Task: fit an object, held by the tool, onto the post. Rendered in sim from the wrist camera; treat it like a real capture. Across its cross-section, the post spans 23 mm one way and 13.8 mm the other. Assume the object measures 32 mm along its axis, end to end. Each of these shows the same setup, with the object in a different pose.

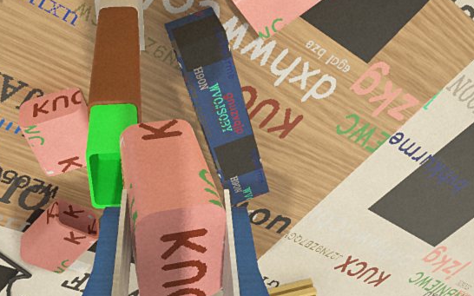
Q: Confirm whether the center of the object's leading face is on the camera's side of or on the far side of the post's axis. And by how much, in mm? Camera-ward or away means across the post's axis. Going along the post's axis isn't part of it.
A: 8.1 mm to the camera's side
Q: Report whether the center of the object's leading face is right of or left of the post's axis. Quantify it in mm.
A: 12.0 mm right
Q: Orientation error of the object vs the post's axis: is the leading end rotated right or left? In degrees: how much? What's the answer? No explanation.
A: 7° left
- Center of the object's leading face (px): [157, 164]
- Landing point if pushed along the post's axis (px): [157, 157]

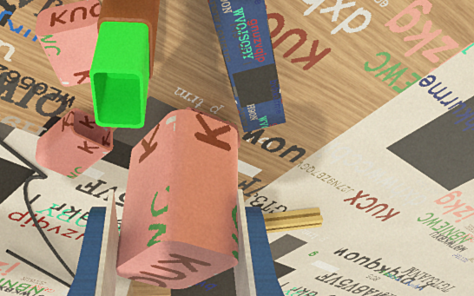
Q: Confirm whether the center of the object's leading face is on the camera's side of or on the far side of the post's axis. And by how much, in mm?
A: 2.0 mm to the far side
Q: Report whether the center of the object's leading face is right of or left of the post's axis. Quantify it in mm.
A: 18.1 mm right
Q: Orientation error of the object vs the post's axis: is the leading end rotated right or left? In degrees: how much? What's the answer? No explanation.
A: 2° right
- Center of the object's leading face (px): [182, 142]
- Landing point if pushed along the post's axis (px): [183, 110]

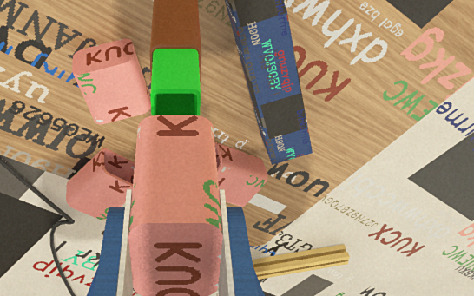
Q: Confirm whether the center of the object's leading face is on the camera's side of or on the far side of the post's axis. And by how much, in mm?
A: 0.0 mm
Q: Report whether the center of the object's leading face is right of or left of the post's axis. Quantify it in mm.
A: 0.0 mm
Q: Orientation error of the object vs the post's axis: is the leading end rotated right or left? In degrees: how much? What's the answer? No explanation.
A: 0°
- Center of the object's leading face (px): [175, 154]
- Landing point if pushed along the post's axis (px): [175, 120]

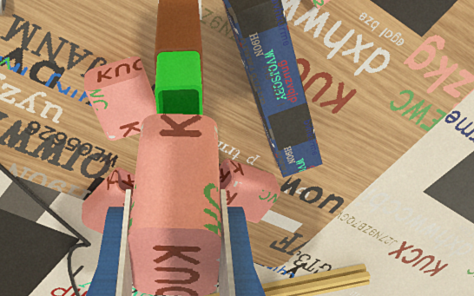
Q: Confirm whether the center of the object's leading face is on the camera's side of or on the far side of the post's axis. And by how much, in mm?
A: 4.3 mm to the camera's side
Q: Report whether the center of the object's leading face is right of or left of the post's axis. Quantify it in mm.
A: 0.3 mm left
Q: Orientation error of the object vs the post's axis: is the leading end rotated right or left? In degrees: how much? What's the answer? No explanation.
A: 2° right
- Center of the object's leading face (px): [179, 151]
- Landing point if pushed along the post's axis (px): [178, 105]

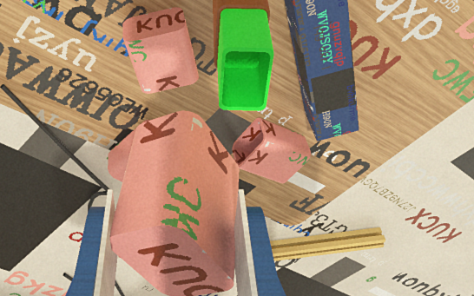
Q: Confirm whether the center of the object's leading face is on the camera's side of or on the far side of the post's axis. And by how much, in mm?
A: 7.7 mm to the far side
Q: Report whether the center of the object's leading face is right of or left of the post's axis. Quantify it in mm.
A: 16.0 mm left
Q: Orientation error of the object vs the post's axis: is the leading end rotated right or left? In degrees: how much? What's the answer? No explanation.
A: 5° right
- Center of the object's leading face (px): [188, 150]
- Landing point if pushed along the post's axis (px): [189, 102]

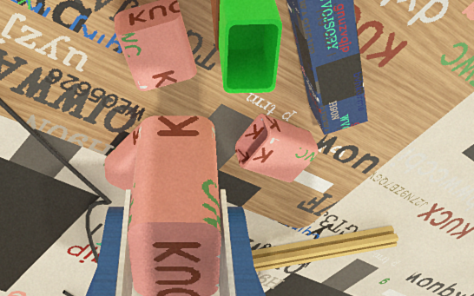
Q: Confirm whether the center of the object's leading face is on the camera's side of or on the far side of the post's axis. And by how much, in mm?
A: 21.7 mm to the far side
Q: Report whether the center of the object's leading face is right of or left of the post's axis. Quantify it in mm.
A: 21.2 mm left
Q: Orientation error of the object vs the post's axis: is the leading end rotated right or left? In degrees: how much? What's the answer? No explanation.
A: 1° right
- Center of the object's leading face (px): [177, 154]
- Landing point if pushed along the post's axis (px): [177, 126]
